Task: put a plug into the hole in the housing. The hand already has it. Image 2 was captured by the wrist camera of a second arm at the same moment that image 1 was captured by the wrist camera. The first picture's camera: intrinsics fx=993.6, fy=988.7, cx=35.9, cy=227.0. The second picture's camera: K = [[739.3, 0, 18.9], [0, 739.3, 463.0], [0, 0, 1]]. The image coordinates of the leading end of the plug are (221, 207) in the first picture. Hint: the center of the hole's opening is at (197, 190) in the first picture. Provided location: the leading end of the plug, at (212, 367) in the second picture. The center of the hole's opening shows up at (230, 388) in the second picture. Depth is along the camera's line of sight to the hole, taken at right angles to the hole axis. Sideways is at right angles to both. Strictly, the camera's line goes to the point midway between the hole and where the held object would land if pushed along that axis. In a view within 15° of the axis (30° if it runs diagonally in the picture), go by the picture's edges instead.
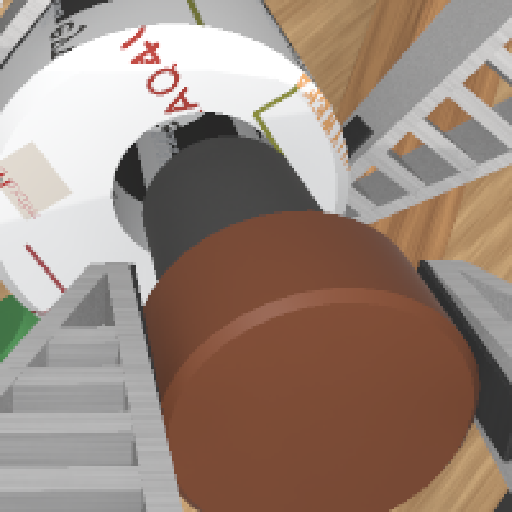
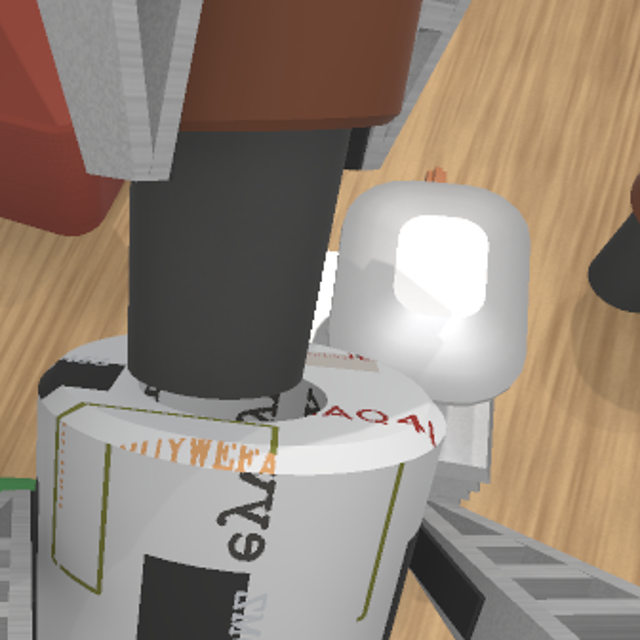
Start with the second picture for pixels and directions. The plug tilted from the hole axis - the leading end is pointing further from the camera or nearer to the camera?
Further
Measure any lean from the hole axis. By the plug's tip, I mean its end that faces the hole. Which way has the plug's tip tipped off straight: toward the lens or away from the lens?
Away from the lens, by 3°.
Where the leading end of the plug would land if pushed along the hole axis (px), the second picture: (210, 390)
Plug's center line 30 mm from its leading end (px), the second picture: (239, 113)
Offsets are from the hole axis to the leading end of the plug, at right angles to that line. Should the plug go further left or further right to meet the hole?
right
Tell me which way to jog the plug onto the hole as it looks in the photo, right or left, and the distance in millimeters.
Right, 2.6 millimeters
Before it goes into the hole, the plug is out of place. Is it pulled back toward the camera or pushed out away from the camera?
Pulled back
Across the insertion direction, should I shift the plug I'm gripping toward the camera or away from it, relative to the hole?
I should shift it away from the camera.
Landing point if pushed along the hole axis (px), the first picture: (217, 196)
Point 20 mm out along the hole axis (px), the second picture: (251, 233)
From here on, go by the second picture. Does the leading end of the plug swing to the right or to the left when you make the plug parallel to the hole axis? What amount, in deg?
Left, 1°
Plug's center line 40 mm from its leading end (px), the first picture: (303, 392)
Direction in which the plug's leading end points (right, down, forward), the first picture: [-0.06, -0.51, 0.86]
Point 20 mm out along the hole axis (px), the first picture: (220, 267)
